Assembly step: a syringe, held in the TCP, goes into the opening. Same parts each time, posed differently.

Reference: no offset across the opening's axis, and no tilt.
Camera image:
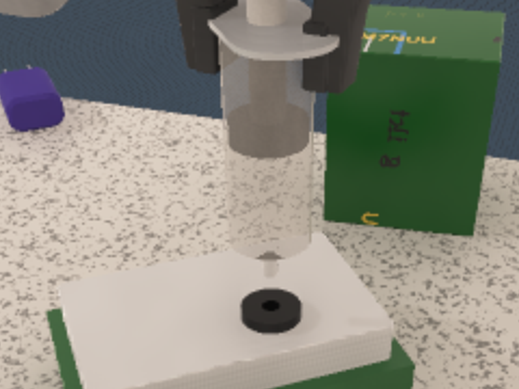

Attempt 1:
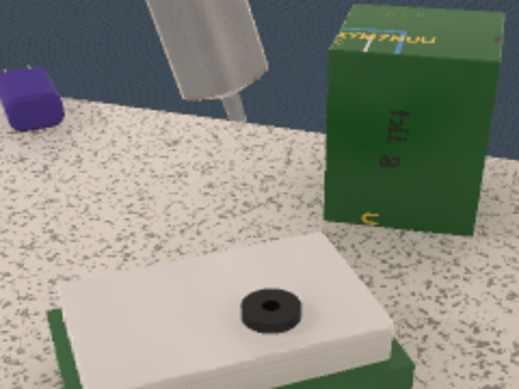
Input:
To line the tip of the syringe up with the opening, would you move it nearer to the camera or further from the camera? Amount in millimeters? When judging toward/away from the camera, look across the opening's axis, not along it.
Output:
3 mm nearer
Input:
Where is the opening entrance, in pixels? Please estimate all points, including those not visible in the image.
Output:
(271, 305)
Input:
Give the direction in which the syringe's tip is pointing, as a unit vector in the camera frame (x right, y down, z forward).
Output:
[0.31, 0.82, 0.49]

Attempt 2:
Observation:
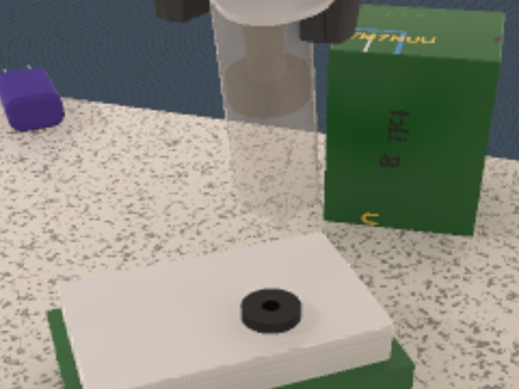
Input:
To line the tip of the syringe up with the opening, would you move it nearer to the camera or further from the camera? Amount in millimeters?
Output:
6 mm nearer
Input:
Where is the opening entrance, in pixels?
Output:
(271, 305)
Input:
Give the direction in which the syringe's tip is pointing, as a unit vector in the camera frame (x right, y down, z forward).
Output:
[0.09, 0.69, 0.72]

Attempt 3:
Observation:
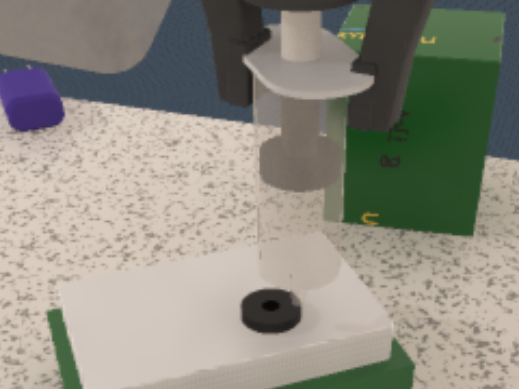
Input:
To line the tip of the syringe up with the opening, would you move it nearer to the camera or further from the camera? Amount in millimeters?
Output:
4 mm further
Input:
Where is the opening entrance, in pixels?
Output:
(271, 305)
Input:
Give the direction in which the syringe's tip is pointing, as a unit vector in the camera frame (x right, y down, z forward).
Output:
[0.02, 0.78, 0.62]
